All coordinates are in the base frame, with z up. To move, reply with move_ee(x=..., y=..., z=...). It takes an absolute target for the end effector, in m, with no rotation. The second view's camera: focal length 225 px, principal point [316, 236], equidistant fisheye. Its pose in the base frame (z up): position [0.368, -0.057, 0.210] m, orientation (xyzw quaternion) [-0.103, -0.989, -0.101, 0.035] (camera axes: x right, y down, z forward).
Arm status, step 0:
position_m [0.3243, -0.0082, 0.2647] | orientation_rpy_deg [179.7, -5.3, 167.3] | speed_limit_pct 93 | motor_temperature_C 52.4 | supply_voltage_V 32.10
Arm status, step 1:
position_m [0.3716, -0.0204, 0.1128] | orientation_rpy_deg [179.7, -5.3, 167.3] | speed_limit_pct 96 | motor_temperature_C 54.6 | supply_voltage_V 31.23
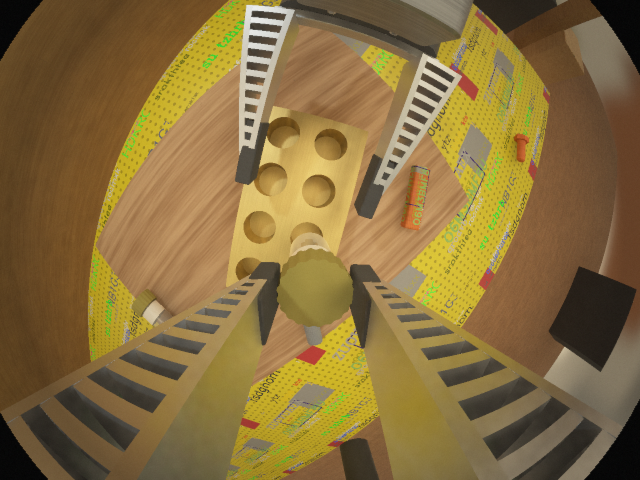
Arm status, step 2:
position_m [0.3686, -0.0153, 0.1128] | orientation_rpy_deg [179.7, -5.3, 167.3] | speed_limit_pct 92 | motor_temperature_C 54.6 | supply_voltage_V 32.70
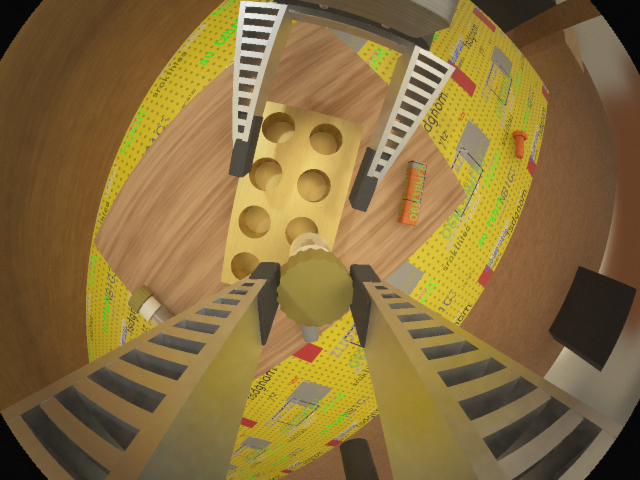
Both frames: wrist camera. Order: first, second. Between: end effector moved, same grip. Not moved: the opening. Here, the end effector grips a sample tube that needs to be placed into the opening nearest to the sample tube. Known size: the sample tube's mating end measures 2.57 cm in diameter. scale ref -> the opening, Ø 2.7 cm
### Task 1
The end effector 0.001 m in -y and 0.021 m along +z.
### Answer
move_ee(x=0.3686, y=-0.0163, z=0.1338)
